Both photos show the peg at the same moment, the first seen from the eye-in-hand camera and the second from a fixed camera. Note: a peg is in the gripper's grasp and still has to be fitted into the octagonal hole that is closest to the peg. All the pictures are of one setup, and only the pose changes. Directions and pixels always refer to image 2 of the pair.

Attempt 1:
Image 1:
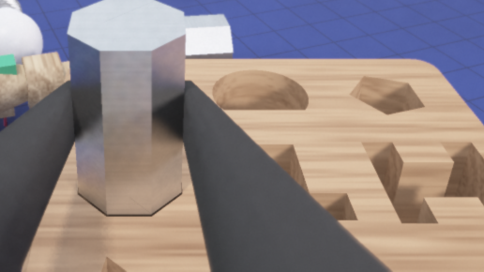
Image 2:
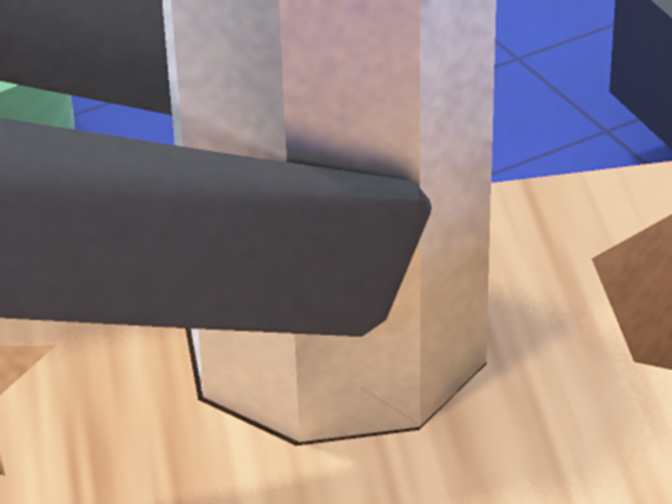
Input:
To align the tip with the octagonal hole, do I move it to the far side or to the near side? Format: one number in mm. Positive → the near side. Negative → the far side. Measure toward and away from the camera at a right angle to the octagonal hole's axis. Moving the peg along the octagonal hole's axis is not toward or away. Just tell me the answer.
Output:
0.0
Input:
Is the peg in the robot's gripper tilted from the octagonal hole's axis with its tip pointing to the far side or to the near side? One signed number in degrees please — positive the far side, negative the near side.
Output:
0
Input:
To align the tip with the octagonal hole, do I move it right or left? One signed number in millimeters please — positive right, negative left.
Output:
-0.3
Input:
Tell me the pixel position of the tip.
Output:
[336, 341]
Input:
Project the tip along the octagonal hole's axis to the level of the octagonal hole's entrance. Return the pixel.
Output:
[336, 343]

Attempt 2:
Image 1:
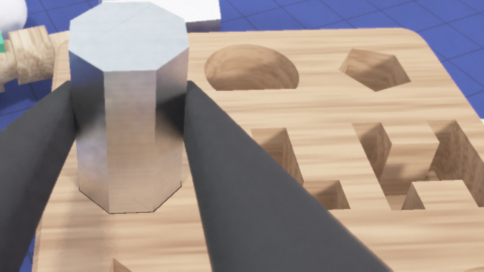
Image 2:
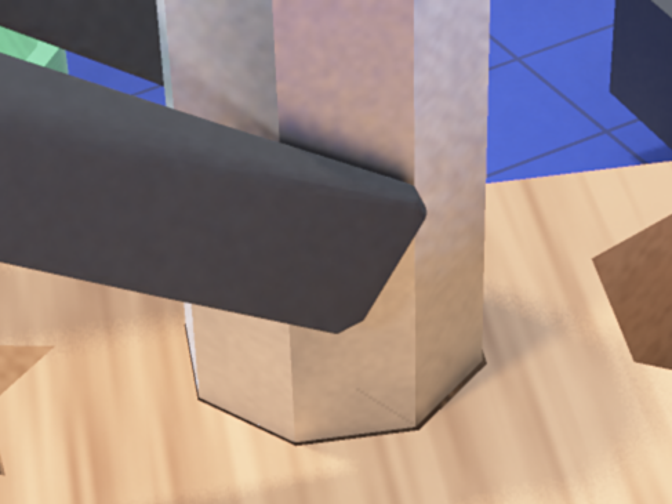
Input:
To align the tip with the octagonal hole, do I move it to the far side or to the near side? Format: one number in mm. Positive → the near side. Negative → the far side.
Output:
0.1
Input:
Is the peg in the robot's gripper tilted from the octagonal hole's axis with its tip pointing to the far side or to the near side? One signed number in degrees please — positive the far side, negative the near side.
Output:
0
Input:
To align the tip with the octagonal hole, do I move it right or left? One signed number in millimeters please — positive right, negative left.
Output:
0.1
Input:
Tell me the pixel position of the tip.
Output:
[331, 341]
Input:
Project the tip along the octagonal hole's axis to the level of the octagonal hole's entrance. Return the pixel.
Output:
[331, 343]

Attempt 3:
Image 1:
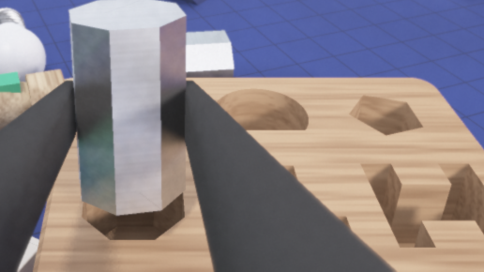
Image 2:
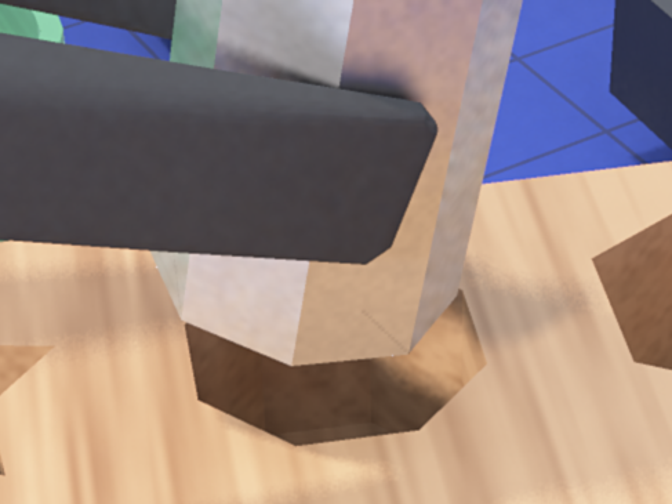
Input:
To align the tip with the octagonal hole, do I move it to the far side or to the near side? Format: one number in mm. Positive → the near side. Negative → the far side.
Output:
0.1
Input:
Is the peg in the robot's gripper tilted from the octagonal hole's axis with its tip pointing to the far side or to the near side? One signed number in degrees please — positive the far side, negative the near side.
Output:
-2
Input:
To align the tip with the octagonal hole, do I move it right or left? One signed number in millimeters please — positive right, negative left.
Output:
2.5
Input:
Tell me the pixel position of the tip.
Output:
[302, 271]
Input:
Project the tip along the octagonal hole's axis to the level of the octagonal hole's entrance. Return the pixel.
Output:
[306, 344]

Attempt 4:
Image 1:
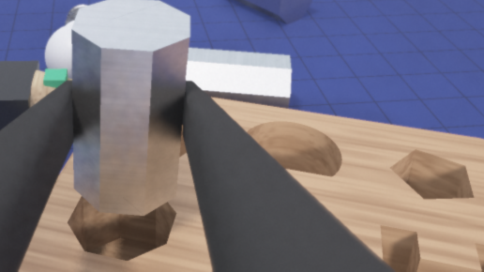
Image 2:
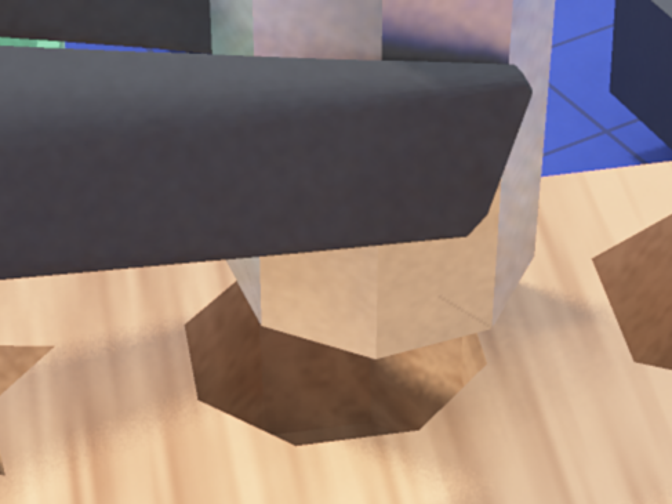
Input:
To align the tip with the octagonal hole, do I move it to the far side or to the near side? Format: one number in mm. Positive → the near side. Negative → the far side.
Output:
0.6
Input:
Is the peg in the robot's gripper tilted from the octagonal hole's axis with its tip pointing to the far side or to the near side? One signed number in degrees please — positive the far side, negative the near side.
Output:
2
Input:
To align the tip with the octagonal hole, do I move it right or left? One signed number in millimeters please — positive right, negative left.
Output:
-4.2
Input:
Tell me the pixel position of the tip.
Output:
[377, 254]
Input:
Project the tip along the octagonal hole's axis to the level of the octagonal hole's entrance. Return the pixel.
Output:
[378, 338]

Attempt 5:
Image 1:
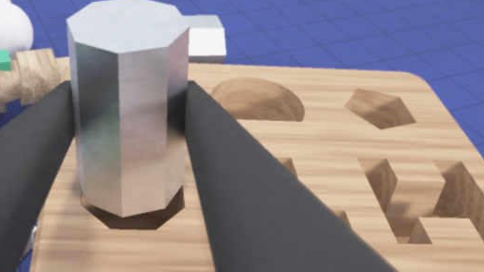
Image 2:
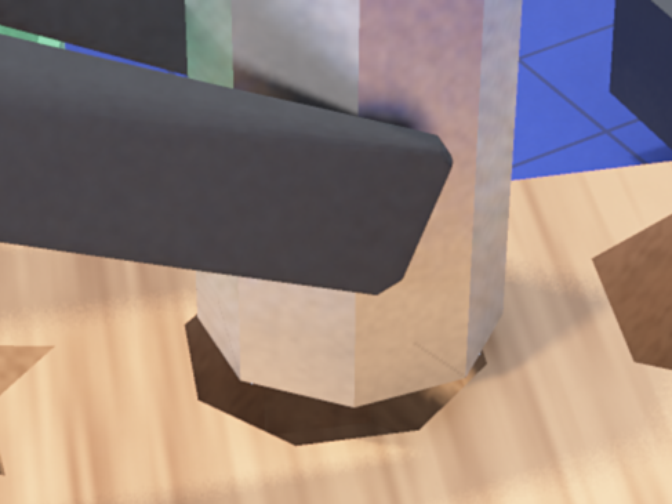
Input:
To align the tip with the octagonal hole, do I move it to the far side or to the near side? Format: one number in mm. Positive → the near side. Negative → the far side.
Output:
1.0
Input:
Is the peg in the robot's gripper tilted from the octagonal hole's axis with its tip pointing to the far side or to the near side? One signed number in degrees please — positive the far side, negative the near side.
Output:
-4
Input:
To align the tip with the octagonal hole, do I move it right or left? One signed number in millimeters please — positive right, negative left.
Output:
-1.6
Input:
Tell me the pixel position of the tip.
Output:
[350, 315]
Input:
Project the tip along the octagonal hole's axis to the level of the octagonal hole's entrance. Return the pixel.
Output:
[350, 336]
